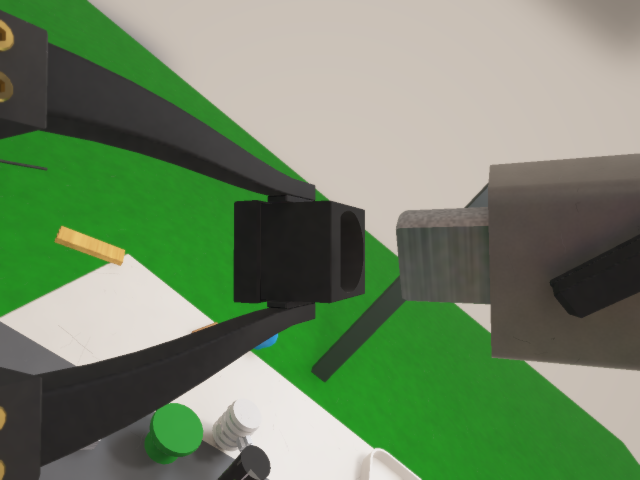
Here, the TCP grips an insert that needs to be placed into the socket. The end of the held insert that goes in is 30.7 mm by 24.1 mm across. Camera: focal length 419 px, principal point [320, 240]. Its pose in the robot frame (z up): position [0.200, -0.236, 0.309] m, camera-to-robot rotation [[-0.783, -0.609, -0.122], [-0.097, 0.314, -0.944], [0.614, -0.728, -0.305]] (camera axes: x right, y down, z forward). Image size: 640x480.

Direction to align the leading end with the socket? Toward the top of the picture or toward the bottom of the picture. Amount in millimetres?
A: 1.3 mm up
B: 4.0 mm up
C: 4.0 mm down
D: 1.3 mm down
A

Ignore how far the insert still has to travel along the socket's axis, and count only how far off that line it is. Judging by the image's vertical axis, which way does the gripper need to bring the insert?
Up

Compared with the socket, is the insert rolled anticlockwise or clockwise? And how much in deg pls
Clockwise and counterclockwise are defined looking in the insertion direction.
20.7° anticlockwise

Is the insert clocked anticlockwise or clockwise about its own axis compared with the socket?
anticlockwise

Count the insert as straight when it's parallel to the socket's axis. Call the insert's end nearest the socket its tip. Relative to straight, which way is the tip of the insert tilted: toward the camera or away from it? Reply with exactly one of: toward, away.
toward

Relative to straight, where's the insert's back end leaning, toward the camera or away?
It's leaning away from the camera.

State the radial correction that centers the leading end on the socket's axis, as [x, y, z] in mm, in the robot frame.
[-2.8, -7.3, 0.7]

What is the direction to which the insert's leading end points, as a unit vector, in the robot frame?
[0.66, -0.28, -0.69]

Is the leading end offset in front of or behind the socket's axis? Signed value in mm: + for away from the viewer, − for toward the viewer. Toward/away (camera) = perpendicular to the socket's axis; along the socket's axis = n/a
-7.7

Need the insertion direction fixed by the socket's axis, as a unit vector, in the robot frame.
[0.65, -0.32, -0.69]

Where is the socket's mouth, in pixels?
[349, 251]

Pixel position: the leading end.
[403, 255]

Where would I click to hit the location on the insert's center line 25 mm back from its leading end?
[482, 255]

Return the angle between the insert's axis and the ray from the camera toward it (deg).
78.2

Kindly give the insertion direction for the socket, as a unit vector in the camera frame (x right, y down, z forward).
[-0.90, 0.01, 0.43]

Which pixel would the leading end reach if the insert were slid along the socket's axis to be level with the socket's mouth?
[342, 255]

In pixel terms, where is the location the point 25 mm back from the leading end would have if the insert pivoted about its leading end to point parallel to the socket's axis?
[482, 255]
